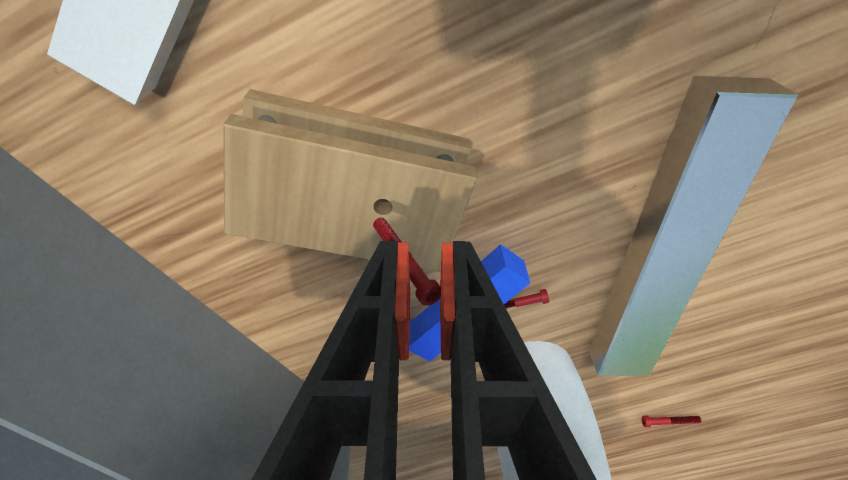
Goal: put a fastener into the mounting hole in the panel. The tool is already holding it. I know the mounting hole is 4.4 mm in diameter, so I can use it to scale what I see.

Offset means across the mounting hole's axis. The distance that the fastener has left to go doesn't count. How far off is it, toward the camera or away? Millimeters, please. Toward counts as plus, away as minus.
+3 mm

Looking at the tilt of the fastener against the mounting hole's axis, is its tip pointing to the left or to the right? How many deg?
left, 27°

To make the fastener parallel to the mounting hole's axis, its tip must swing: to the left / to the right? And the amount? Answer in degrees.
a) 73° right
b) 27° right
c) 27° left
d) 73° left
b

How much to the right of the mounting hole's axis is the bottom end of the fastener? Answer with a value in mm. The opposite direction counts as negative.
0
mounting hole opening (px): (382, 207)
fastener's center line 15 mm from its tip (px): (411, 267)
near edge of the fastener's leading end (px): (379, 217)
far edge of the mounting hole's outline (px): (382, 214)
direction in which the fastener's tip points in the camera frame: [-0.47, -0.59, 0.65]
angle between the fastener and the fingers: 30°
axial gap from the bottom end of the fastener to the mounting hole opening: 10 mm
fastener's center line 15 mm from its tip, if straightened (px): (374, 269)
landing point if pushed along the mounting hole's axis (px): (381, 196)
